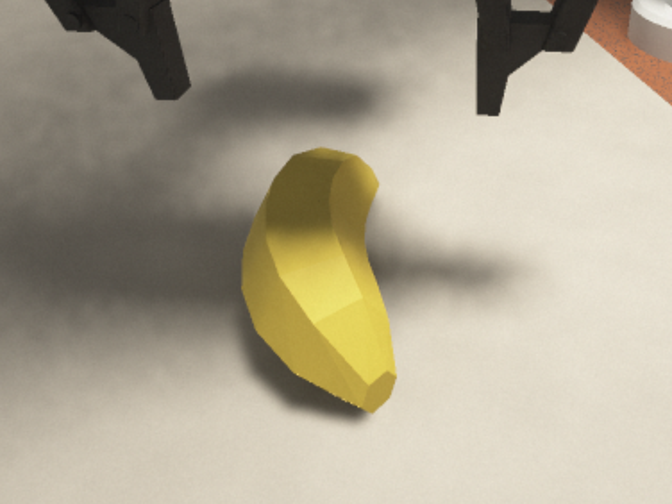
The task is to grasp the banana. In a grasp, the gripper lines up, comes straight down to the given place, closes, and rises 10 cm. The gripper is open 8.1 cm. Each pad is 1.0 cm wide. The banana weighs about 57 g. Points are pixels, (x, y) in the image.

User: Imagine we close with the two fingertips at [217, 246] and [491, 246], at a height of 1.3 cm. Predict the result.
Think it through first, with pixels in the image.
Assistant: Way in: clear.
The fingers overlap it by 1.7 cm from their tips.
Width at the pads: 3.4 cm
Once gripped, the pads press on it about 5° from head-on.
Weight: about 57 g
Center of mass: [318, 247], 0.4 cm horizontally from the middle of where it's gripped
The pads can hold that.
Answer: It's held firmly, and lifts cleanly.
